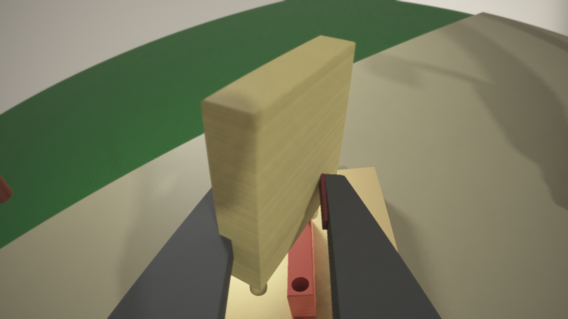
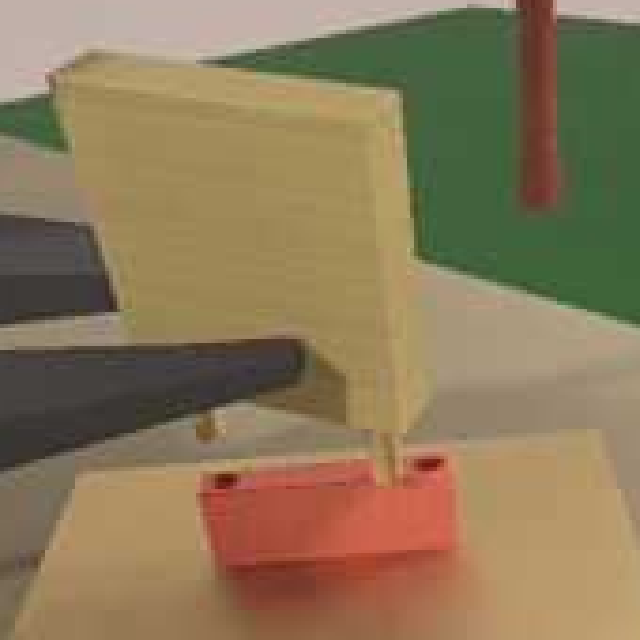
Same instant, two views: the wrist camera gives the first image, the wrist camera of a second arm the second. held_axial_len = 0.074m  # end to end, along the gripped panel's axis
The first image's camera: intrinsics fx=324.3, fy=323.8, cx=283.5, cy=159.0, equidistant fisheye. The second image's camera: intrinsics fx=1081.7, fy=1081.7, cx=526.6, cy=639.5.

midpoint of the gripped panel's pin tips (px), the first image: (287, 249)
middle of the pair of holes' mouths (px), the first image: (300, 239)
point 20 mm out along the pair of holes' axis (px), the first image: (295, 205)
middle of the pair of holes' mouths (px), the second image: (326, 472)
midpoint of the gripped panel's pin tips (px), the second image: (296, 455)
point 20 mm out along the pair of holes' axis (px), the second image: (311, 383)
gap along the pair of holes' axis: 2.1 mm
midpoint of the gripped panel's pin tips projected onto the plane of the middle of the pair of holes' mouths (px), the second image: (298, 463)
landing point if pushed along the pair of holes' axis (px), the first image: (287, 252)
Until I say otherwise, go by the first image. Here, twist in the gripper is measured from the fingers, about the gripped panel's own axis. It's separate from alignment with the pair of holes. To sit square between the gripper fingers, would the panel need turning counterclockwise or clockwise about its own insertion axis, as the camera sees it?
Counterclockwise
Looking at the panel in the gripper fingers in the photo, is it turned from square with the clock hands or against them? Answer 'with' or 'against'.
with
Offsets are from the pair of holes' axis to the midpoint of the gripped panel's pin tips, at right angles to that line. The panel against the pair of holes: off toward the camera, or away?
toward the camera
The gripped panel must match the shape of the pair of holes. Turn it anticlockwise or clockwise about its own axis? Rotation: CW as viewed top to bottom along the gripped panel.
anticlockwise
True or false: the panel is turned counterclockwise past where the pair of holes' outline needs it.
False
